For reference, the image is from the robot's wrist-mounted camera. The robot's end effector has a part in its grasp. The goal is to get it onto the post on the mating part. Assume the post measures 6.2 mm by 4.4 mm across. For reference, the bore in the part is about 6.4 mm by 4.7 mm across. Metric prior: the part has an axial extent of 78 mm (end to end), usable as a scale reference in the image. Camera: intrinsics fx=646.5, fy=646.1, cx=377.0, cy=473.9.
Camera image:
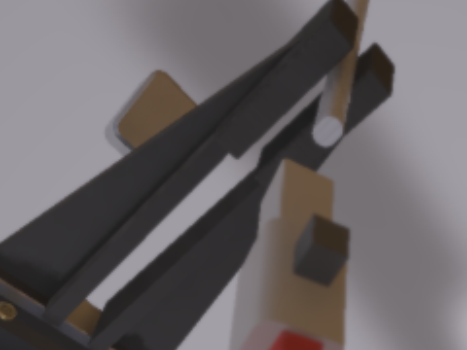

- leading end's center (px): [297, 192]
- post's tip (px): [327, 131]
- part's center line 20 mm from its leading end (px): [290, 279]
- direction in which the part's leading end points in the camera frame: [0.00, -0.89, 0.45]
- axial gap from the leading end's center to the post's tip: 15 mm
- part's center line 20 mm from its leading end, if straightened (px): [277, 270]
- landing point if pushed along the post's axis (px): [309, 141]
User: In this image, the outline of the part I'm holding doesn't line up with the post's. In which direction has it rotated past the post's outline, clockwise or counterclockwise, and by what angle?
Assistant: Counterclockwise, 16°.
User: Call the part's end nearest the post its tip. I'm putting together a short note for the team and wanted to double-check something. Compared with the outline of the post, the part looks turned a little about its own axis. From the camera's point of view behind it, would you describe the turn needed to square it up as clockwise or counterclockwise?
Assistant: Clockwise
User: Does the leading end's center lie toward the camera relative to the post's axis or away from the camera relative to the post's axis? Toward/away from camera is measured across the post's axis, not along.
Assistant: away
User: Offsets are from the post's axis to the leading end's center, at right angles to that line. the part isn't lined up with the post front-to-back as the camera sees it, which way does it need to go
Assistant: forward, toward the camera
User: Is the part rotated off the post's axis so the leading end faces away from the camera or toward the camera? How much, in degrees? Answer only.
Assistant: 4 deg toward
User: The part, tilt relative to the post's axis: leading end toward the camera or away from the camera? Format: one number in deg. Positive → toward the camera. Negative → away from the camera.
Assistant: 4
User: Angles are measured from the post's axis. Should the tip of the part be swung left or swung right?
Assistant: It should be swung right.
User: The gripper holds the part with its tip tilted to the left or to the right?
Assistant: The tip is tilted to the left.
